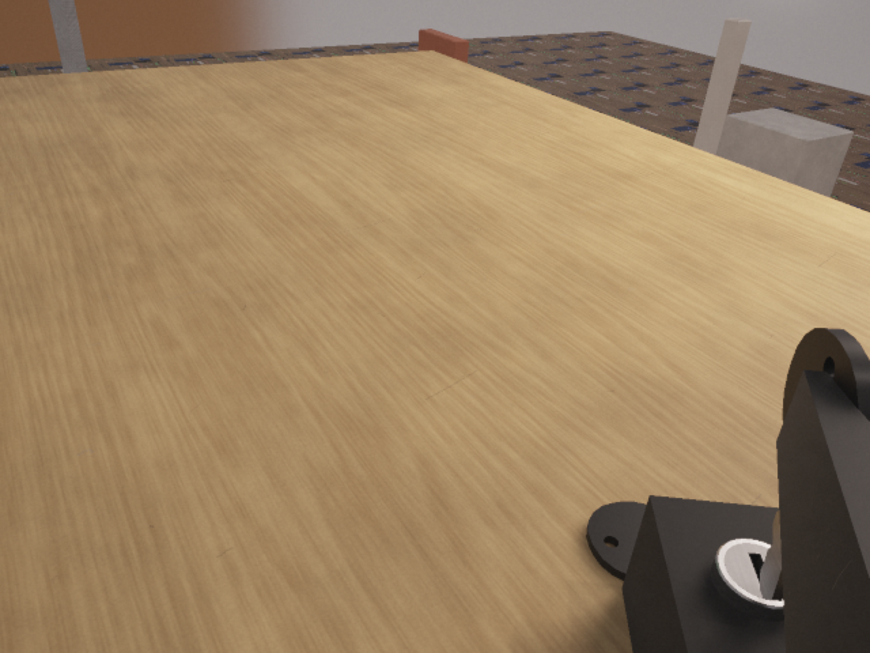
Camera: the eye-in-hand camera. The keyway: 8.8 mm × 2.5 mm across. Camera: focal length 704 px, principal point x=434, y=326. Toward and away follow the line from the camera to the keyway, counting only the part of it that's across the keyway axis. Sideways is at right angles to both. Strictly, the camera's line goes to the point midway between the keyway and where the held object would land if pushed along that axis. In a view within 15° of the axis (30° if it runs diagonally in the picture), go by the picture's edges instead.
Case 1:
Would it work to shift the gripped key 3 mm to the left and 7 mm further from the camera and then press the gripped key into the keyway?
Not yet. Tilt the gripped key's tail end 5 deg to the right, pivoting on its tip. Then make that move, and push it straight in.
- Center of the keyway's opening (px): x=760, y=570
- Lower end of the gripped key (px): x=766, y=594
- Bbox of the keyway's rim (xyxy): [747, 552, 774, 589]
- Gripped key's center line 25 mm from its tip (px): x=798, y=494
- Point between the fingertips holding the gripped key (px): x=819, y=404
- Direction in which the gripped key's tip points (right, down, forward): [0.00, 0.88, 0.47]
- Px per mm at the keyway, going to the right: 5.7
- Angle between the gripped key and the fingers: 93 deg
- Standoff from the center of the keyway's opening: 1 mm
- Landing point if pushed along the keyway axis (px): x=764, y=598
